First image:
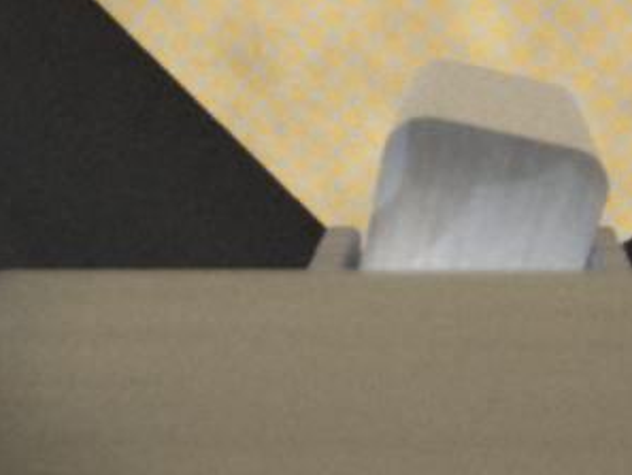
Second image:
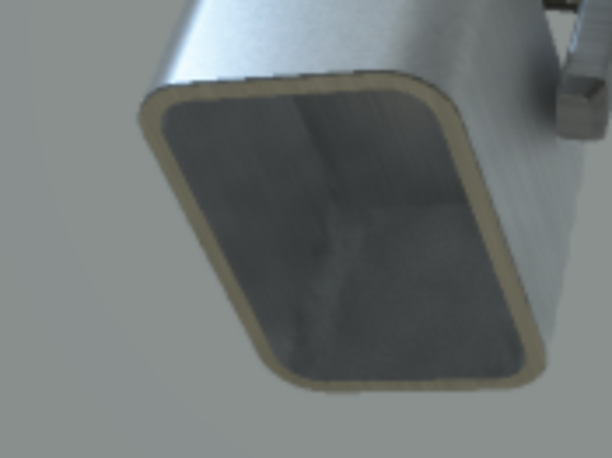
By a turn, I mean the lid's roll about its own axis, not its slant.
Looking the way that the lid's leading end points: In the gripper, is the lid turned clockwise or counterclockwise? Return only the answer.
clockwise

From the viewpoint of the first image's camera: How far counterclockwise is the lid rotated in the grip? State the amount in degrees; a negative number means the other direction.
-13

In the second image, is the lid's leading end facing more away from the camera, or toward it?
toward

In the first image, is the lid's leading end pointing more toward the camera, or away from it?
away

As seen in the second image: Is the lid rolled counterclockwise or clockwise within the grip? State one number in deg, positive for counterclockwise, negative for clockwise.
13
